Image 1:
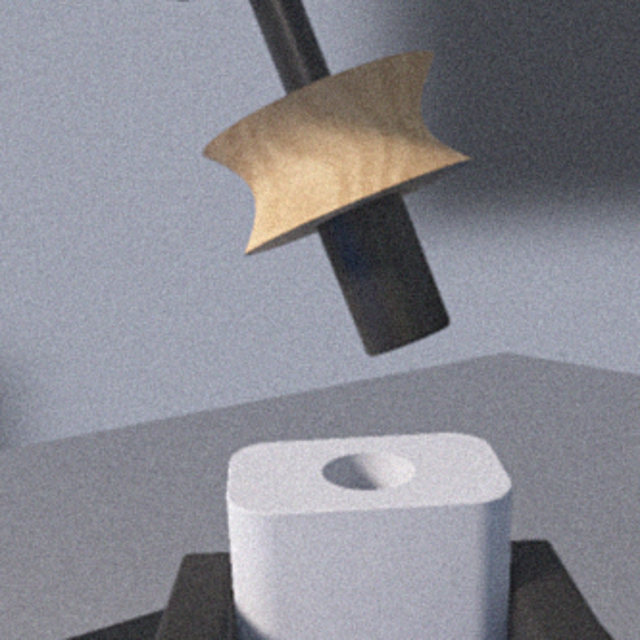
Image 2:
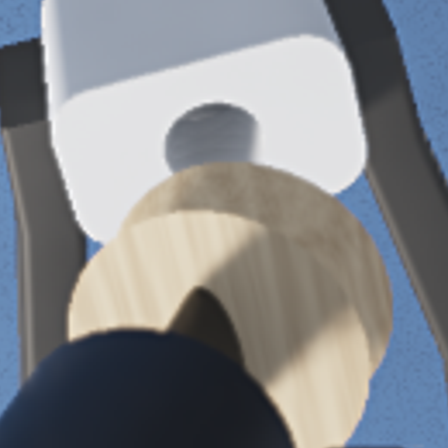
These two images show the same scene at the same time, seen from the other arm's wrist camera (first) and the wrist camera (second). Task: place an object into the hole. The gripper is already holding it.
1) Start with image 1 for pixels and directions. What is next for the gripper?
Tilt the object's back end 21° right and 12° closer to the camera, pivoting on its leading end. Move the object 6 mm left and 1 mm farther from the camera. Then guide it straight in.
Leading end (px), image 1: [409, 340]
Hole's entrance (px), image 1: [368, 470]
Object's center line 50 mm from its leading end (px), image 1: [275, 0]
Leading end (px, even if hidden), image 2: [284, 229]
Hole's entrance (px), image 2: [214, 146]
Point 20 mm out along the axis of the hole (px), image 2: [234, 226]
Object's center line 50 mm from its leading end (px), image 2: [175, 422]
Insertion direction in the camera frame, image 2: [-0.02, -0.52, 0.85]
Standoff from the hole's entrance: 21 mm
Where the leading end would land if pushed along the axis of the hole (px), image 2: [260, 147]
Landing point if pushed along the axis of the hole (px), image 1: [410, 473]
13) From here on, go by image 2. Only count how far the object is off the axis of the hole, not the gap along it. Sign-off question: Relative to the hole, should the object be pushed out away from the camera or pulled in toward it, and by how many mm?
In toward the camera, 2 mm
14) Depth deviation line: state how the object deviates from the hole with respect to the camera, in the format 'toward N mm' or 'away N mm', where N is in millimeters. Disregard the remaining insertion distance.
away 2 mm
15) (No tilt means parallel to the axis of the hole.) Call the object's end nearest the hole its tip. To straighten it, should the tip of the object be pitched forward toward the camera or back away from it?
The tip should be pitched forward toward the camera.
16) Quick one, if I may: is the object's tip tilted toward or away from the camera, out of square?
Away
